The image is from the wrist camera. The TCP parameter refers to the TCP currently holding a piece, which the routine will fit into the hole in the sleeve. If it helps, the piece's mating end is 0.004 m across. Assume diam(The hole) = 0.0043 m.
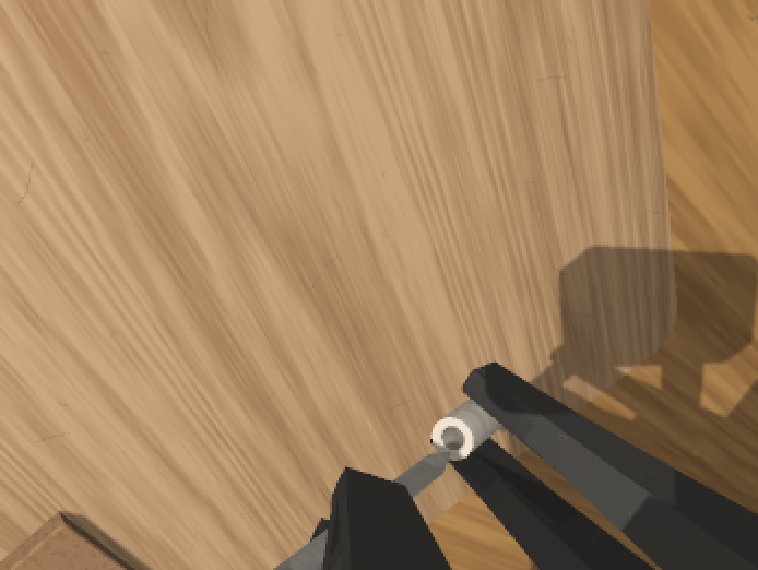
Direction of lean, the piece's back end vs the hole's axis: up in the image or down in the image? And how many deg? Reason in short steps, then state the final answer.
Tip at x=448, y=453
30 mm back along its center line: x=361, y=521
If it were straight, that would be at x=362, y=522
The difference has a component of 1.2 px up in the image
At about 6.38 px/mm, that's 1.2 / 6.38 = 0.2 mm
Its back end leans asin(0.2 / 30) = 0° that way
Answer: 0 degrees
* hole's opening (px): x=452, y=439
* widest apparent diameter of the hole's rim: 25 px
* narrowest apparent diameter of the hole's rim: 21 px
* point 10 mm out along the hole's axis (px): x=427, y=457
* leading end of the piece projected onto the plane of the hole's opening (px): x=464, y=441
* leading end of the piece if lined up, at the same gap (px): x=436, y=451
